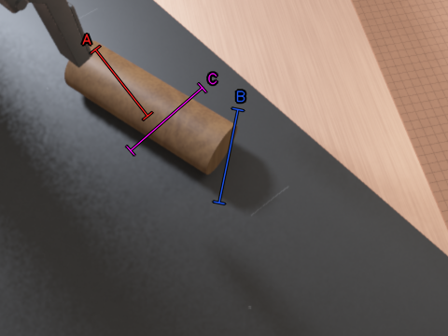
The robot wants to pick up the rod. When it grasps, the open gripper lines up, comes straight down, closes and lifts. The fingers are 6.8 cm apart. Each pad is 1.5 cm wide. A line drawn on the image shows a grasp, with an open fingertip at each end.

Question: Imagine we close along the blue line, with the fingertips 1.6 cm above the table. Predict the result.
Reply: It slips out as the fingers close.
